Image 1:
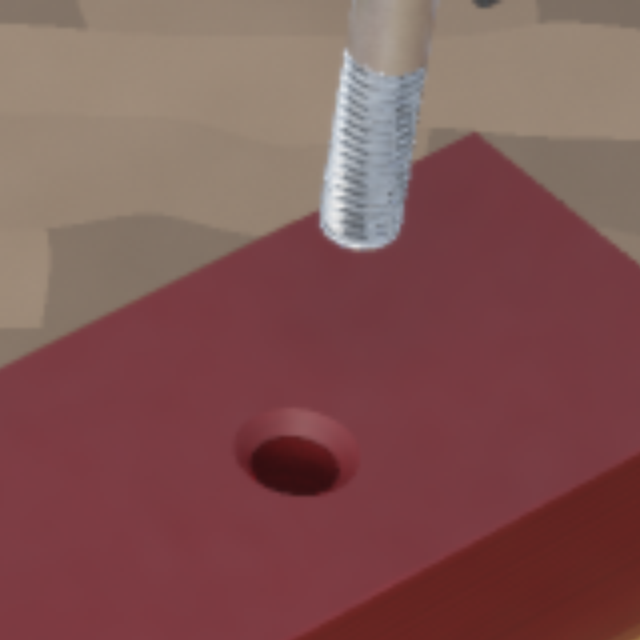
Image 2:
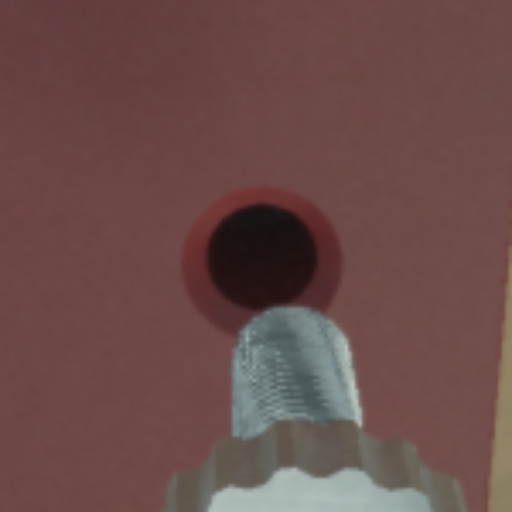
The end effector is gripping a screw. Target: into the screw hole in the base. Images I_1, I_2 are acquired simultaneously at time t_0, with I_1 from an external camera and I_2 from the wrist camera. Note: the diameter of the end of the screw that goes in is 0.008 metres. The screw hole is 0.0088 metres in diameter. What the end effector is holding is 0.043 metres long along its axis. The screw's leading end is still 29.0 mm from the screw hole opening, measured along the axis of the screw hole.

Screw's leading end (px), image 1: (359, 225)
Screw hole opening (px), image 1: (297, 452)
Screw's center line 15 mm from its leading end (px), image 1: (378, 102)
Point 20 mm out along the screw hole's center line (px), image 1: (321, 298)
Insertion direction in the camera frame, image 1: [-0.12, 0.66, 0.75]
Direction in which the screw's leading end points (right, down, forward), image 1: [-0.12, 0.66, 0.75]
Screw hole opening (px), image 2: (262, 264)
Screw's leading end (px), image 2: (290, 359)
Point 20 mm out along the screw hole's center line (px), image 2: (267, 348)
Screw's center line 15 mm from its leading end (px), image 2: (298, 440)
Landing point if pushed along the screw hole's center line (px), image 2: (279, 236)
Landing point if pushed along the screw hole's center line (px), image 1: (322, 449)

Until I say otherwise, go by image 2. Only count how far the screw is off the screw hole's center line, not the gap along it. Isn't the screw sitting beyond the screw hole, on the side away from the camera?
No

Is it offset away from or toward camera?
Toward

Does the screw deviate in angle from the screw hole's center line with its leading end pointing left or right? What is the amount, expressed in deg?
0 deg
